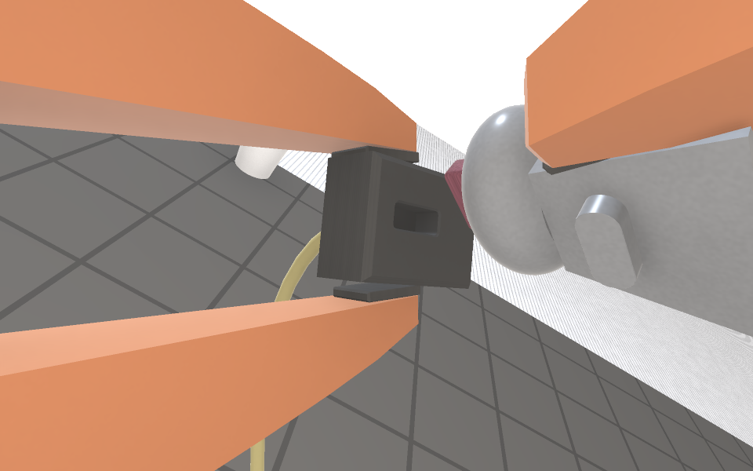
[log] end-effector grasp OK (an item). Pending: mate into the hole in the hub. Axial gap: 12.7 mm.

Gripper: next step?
Roll the item 42.8 degrees counterclockwise, as seen from its tail end. Shift the item 5 mm down in the image and 1 mm away from the camera. Then push it straight in.
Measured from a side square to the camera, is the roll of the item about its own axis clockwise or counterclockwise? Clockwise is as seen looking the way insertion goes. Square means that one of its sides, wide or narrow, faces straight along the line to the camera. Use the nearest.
Counterclockwise
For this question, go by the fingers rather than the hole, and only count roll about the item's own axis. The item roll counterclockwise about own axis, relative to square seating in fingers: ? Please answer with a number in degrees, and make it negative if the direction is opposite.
-30.6
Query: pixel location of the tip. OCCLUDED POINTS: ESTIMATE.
(463, 195)
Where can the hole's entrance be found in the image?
(418, 219)
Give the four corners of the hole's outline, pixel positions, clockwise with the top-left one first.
(396, 201), (440, 211), (438, 235), (394, 227)
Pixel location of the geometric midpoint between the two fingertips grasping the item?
(592, 182)
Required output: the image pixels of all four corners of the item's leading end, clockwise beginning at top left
(455, 160), (481, 214), (470, 230), (443, 175)
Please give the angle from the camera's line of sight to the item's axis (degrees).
54.3 degrees
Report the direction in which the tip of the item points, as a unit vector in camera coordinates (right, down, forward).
[-0.70, -0.01, 0.72]
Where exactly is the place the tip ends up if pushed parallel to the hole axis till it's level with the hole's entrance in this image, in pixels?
(415, 198)
